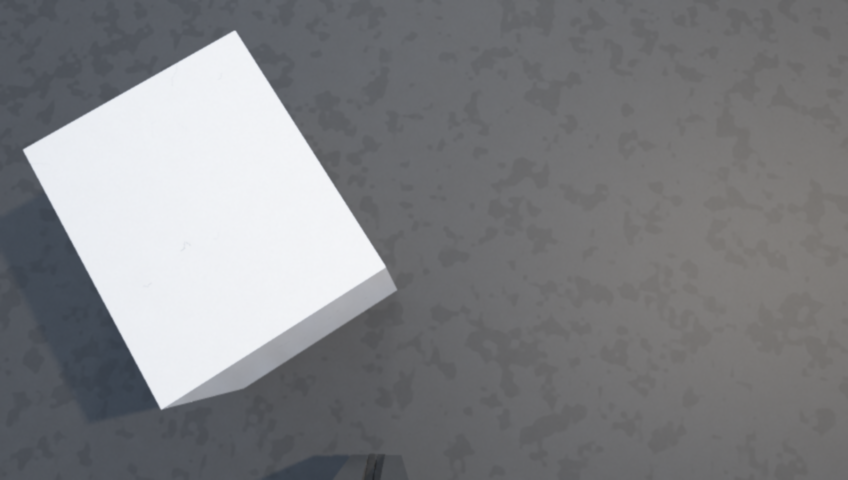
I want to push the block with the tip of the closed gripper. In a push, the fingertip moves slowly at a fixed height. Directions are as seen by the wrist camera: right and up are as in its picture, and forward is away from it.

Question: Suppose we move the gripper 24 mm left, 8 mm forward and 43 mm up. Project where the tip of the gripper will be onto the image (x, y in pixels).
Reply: (279, 276)

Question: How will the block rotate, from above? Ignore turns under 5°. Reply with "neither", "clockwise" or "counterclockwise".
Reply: neither
